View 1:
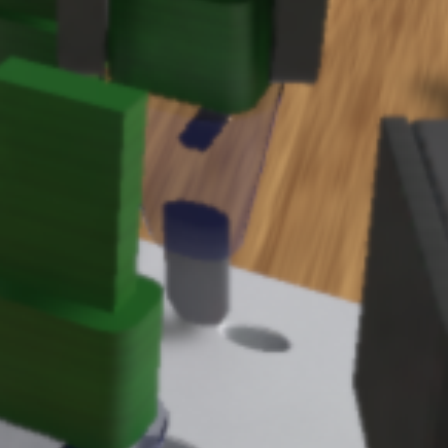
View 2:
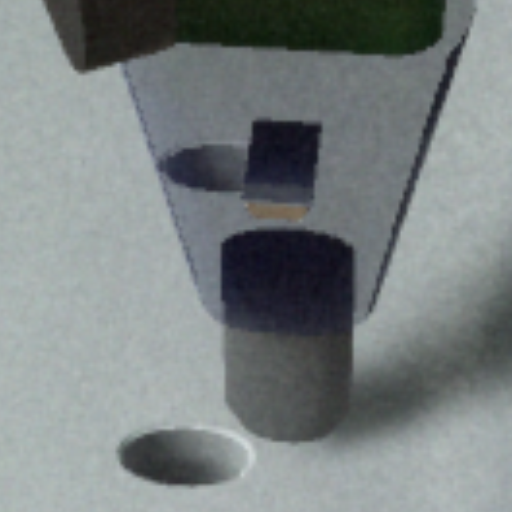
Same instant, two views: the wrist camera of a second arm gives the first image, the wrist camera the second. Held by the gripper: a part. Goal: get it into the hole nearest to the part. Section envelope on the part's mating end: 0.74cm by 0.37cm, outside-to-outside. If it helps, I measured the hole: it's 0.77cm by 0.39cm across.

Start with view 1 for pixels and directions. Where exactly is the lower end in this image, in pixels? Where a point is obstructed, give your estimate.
[198, 315]
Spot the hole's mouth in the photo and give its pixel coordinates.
[254, 336]
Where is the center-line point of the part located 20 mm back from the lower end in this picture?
[193, 168]
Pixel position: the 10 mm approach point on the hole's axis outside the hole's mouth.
[262, 257]
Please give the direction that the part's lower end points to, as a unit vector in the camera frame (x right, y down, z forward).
[0.06, 0.76, 0.65]
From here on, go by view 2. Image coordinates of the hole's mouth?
[186, 454]
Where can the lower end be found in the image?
[288, 425]
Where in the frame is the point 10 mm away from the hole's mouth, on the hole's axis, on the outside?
[174, 361]
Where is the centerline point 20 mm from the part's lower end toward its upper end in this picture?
[287, 169]
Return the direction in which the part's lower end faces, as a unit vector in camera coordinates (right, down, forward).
[-0.02, 0.68, 0.73]
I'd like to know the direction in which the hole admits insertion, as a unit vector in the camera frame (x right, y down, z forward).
[0.00, 0.55, 0.84]
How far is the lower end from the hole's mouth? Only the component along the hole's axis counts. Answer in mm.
2 mm
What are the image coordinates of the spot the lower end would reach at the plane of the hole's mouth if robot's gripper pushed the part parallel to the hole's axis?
[288, 439]
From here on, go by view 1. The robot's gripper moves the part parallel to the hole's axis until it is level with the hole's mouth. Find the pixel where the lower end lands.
[197, 327]
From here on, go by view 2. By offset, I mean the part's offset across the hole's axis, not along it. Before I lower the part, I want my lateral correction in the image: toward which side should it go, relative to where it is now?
The left.
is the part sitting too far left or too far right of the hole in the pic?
too far right
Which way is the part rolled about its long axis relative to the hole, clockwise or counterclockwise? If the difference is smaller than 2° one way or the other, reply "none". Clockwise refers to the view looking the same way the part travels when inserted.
none
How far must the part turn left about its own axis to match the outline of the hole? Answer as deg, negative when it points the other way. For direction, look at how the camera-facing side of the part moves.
0
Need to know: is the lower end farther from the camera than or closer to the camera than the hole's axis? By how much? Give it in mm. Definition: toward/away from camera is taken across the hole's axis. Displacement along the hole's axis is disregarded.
0 mm
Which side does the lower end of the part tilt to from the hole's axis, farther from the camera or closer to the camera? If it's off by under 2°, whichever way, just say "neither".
closer
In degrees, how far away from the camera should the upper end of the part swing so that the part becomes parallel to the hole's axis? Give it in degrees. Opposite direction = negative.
-10
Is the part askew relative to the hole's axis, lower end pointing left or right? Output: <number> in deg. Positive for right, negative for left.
-2
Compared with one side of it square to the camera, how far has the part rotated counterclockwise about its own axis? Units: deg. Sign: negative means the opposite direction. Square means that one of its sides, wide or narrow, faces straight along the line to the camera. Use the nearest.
-5
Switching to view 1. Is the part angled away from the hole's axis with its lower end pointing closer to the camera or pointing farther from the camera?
farther
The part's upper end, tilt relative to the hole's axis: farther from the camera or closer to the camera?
closer
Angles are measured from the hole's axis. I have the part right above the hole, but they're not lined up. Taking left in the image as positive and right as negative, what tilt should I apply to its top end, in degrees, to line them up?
-4°
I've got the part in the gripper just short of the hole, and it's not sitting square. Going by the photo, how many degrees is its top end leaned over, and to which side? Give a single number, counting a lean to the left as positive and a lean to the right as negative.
4°
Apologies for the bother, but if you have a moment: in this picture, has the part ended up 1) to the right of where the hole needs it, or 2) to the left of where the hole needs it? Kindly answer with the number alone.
2
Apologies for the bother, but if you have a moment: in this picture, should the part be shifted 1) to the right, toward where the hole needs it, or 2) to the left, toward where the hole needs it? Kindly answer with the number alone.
1
